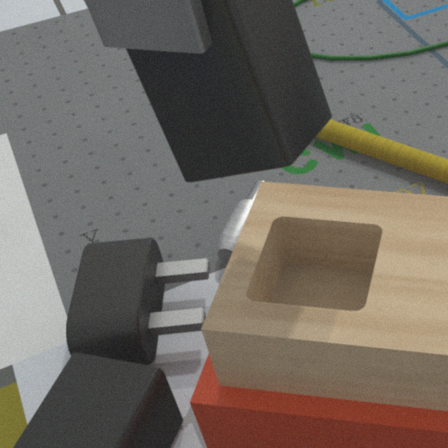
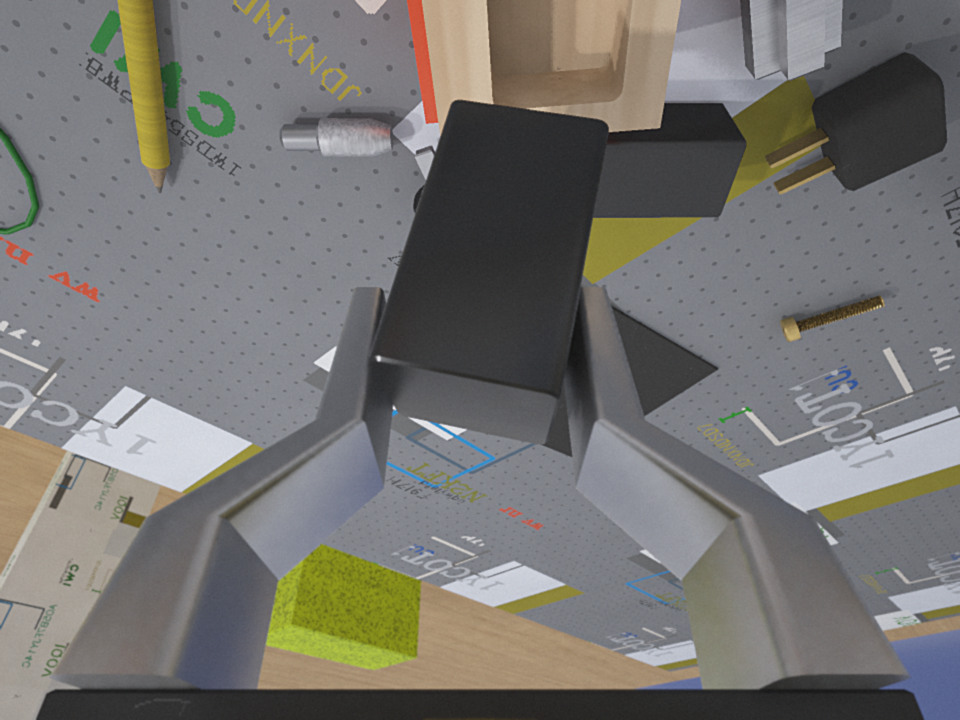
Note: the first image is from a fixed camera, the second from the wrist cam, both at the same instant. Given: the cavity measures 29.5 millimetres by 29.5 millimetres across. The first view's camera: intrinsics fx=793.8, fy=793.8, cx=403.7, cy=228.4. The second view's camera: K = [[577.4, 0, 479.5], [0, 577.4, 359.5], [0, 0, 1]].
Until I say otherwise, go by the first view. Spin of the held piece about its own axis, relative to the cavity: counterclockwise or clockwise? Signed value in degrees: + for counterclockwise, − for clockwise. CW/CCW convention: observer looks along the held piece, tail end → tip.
-4
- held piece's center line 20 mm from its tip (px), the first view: (230, 69)
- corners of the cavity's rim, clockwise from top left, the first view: (274, 215), (384, 225), (364, 312), (243, 300)
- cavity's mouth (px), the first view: (316, 260)
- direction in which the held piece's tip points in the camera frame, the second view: [0.22, -0.90, 0.37]

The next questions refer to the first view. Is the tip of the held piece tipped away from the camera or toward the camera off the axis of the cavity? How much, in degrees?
20° toward

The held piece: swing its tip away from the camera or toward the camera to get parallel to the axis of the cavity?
away

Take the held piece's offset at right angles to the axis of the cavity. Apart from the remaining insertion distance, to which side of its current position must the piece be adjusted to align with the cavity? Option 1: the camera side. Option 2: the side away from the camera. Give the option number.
1
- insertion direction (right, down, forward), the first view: [0.02, 0.71, 0.71]
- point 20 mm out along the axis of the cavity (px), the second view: (569, 78)
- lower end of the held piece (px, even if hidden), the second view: (526, 164)
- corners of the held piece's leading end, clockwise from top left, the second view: (452, 98), (608, 120), (586, 218), (462, 198)
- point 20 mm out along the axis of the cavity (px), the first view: (308, 202)
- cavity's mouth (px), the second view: (558, 37)
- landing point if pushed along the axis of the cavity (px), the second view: (518, 99)
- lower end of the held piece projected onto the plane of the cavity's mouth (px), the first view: (277, 231)
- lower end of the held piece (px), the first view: (261, 148)
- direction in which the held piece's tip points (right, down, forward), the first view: [0.27, 0.86, 0.44]

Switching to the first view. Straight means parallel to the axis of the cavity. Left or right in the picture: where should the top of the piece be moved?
Right

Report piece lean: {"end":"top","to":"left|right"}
{"end":"top","to":"left"}

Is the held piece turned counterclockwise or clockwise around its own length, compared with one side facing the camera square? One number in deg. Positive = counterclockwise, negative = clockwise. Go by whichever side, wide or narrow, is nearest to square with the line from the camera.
-32

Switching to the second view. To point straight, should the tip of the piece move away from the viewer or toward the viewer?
away
